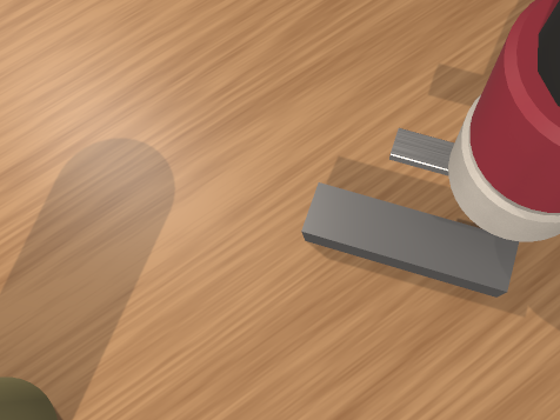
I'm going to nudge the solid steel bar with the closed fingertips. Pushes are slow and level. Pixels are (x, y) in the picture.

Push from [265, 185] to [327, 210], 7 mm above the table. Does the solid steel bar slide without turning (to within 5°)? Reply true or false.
true
